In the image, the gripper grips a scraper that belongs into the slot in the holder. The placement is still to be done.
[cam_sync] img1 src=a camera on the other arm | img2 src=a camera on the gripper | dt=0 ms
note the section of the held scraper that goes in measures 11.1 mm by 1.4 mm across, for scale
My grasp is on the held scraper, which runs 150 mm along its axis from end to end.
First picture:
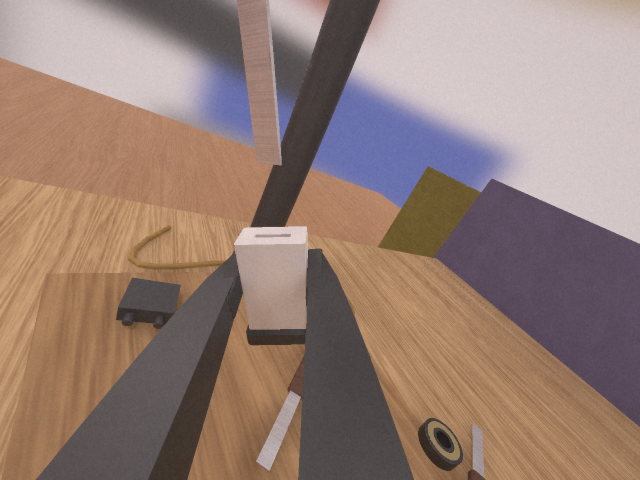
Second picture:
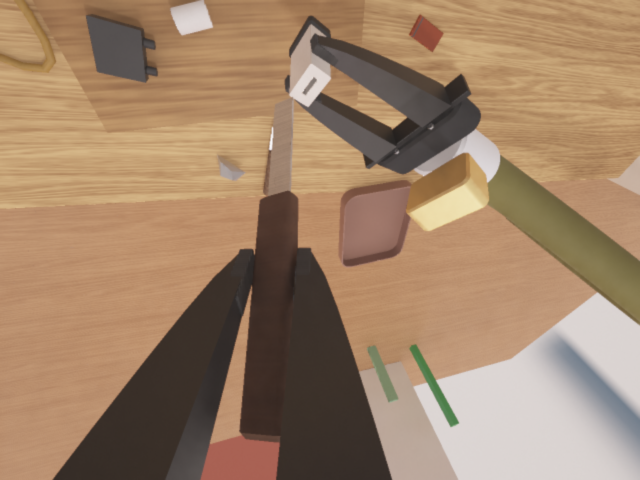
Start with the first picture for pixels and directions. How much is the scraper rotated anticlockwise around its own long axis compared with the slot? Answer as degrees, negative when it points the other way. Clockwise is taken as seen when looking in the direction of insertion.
-30
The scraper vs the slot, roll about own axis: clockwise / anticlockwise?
Clockwise
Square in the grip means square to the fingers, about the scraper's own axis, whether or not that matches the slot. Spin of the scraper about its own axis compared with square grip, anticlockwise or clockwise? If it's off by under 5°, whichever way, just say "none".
Anticlockwise
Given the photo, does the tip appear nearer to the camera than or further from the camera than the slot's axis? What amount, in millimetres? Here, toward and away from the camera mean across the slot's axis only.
15.5 mm further
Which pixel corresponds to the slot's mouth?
(272, 235)
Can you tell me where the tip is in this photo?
(269, 164)
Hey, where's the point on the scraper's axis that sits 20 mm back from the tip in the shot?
(263, 103)
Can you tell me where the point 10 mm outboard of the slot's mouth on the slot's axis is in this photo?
(269, 208)
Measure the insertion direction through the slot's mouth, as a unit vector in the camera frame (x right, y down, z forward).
[0.02, 0.90, 0.44]
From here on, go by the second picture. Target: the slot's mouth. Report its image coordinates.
(309, 86)
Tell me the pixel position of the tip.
(284, 100)
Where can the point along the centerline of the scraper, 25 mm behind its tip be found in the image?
(282, 135)
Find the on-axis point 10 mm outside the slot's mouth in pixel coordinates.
(309, 98)
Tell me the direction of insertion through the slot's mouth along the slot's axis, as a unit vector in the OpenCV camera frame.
[-0.02, -0.91, 0.41]
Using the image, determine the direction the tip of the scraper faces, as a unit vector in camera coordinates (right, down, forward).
[-0.02, -0.91, 0.41]
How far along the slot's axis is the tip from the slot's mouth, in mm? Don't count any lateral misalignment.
22.0 mm
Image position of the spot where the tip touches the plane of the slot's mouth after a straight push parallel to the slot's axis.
(285, 74)
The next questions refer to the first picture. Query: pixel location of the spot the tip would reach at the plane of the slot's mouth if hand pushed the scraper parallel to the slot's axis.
(274, 219)
